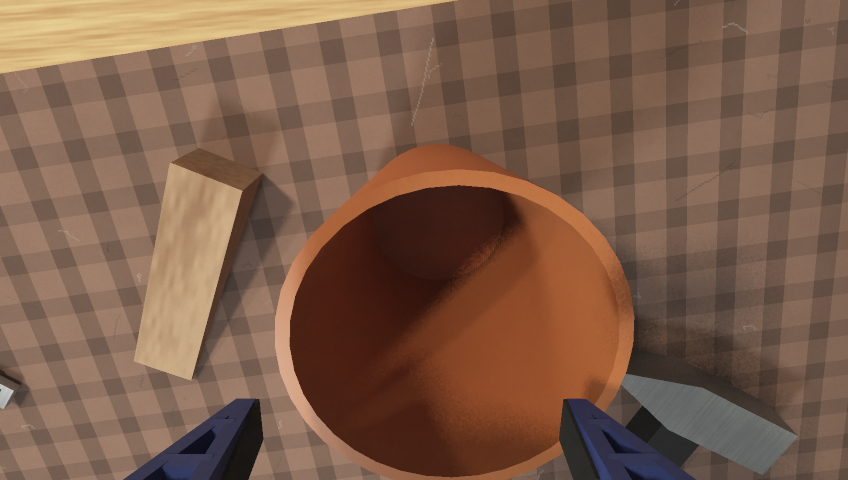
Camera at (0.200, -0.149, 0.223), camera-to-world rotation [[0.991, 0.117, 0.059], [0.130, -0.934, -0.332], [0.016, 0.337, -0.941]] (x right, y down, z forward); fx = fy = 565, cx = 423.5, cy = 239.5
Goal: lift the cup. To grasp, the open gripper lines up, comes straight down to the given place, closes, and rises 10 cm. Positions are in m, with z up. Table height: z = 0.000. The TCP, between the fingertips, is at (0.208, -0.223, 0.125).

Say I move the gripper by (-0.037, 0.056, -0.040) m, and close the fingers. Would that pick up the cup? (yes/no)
no

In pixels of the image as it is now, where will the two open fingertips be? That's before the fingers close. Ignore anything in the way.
(153, 98) and (417, 101)

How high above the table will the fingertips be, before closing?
0.085 m

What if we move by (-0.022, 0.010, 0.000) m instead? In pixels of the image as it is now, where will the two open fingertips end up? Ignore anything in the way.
(153, 364) and (465, 365)

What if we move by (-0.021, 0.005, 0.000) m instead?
(156, 390) and (463, 390)
